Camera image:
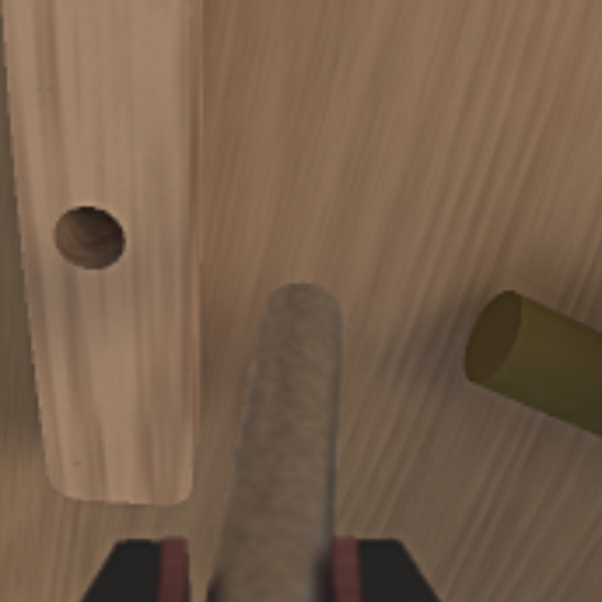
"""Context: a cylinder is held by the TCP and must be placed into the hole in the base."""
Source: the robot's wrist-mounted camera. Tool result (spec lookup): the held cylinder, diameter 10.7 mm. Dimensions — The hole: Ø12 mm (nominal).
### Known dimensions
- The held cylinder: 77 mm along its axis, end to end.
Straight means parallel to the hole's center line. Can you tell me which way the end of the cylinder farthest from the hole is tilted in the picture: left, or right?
Left

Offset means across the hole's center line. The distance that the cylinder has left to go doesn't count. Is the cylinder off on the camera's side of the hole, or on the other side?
the camera's side

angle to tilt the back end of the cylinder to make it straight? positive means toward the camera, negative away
-5°

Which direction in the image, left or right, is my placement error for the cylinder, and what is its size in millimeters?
Right, 32.6 mm
